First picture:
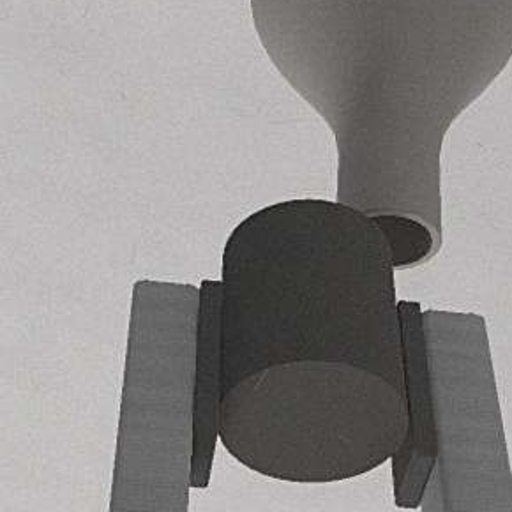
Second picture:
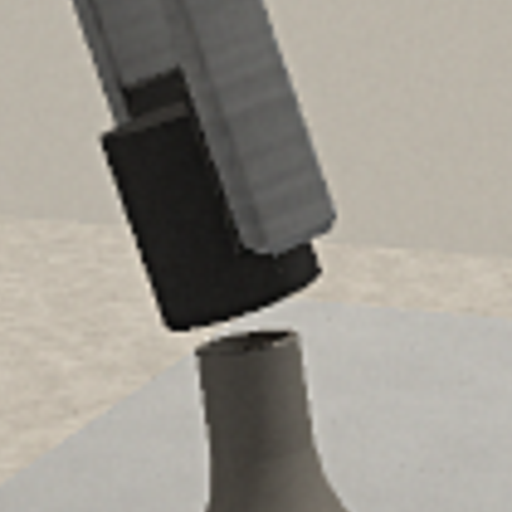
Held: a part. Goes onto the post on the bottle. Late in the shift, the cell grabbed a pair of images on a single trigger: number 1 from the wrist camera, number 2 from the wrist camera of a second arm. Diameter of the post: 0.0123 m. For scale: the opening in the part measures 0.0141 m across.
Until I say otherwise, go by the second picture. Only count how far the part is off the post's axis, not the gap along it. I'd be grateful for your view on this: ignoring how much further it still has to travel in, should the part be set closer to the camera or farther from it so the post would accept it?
farther
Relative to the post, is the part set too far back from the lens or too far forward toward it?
Too far forward toward the lens, 10.3 mm.
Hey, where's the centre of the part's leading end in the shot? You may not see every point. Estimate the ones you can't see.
[243, 299]
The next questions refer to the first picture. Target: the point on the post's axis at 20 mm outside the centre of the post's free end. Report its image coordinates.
[387, 394]
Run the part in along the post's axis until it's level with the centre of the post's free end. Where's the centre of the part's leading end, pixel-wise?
[309, 213]
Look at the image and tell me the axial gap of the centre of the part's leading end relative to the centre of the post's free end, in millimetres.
6.4 mm
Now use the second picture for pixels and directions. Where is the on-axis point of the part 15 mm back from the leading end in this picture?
[200, 174]
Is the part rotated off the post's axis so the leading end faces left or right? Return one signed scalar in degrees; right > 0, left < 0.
11
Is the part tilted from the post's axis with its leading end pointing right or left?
right
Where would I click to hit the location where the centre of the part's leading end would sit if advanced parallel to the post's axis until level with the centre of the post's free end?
[251, 355]
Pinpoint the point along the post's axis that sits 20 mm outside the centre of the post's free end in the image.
[222, 172]
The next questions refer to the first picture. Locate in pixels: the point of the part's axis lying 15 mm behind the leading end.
[310, 363]
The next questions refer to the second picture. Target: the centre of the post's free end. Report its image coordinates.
[247, 340]
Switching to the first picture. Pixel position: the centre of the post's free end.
[388, 241]
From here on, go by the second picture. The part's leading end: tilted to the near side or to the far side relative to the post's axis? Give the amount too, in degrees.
far side, 2 deg
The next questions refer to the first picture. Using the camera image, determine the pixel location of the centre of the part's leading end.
[306, 259]
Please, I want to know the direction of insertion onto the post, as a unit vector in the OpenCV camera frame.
[0.09, -0.76, 0.64]
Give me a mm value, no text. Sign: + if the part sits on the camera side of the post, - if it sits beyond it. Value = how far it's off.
4.8
